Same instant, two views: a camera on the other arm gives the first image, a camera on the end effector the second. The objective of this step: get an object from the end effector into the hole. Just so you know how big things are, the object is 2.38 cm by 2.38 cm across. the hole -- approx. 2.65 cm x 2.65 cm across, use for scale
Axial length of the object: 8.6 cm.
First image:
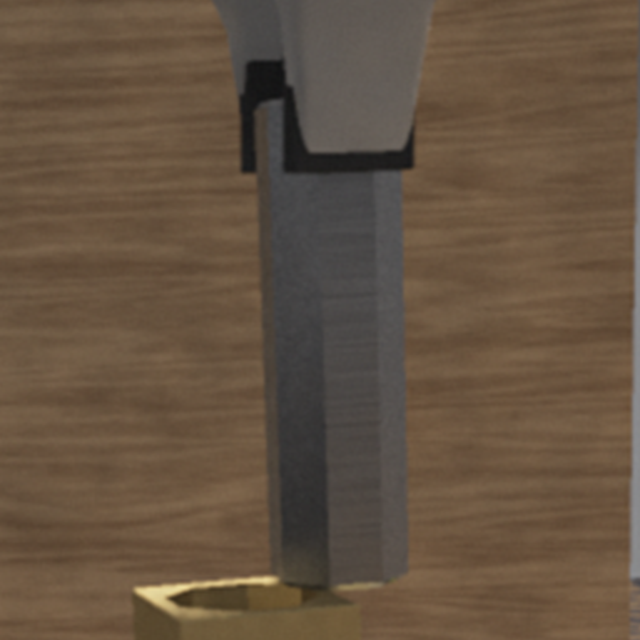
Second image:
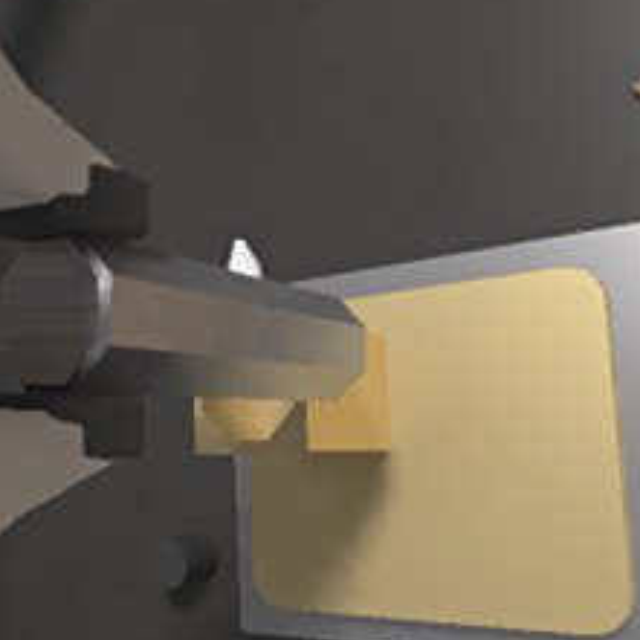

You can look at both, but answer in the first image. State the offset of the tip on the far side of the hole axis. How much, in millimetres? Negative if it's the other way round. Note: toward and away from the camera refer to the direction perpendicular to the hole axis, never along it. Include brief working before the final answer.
The first image: tip at (339, 577), hole at (241, 596)
The second image: tip at (321, 350), hole at (246, 386)
Let g be the gap along the axis, d the offset away from the first image's camera, and s the offset to the right in the first image
s ≈ 17.8 mm
In the first image it looks 2.9 mm out along the axis: 0.98 g + 0.18 d = 2.9
In the second image it looks -10.3 mm across the axis (down is positive): -0.99 d + 0.16 s = -10.3
Solving: g = 0.5 mm, d = 13.3 mm
So: 13.3

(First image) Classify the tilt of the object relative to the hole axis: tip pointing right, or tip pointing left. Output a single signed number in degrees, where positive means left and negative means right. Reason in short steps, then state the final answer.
Tip at (339, 577)
50 mm back along its center line: (331, 306)
If it were straight, that would be at (334, 305)
The difference has a component of 2.8 px left
At about 5.58 px/mm, that's 2.8 / 5.58 = 0.5 mm
Its tail end leans asin(0.5 / 50) = 1° that way, so its tip points right
So: -1

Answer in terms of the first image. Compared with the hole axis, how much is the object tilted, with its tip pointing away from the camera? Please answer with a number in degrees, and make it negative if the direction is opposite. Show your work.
If it were straight, the object would be seen about 80° from end-on
It's seen about 78° from end-on
Its tail end leans 80 - 78 = 2° towards the camera, so its tip points away from the camera
So: 2
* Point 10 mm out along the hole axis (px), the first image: (240, 541)
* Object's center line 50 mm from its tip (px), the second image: (192, 332)
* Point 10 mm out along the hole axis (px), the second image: (223, 384)
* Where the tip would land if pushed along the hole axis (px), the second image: (322, 350)
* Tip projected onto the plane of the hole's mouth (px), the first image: (339, 580)

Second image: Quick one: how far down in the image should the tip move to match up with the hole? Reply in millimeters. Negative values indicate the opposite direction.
11.4

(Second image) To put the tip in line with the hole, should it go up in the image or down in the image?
Down

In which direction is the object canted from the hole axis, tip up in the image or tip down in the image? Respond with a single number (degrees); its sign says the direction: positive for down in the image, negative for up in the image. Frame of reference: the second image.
-2

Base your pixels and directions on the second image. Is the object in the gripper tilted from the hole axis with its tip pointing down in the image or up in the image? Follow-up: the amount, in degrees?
Up, 2°
